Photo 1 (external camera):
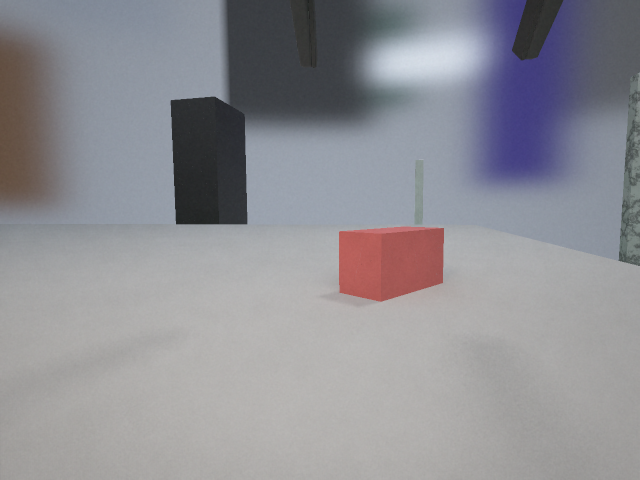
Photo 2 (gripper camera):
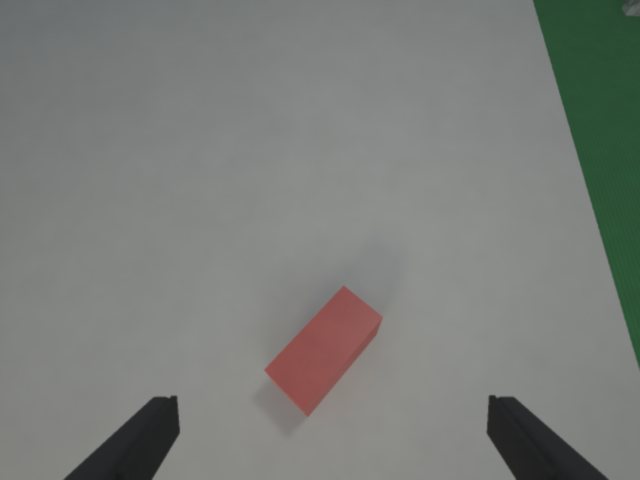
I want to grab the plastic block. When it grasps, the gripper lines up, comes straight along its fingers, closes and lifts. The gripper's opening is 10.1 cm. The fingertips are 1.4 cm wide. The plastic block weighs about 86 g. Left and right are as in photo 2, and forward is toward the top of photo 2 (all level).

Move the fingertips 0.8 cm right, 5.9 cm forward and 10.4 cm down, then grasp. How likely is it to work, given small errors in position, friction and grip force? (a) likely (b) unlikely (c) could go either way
a

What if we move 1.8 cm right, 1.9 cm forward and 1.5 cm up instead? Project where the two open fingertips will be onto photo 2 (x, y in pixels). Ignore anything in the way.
(229, 343) and (545, 341)

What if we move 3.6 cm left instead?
(73, 413) and (376, 414)
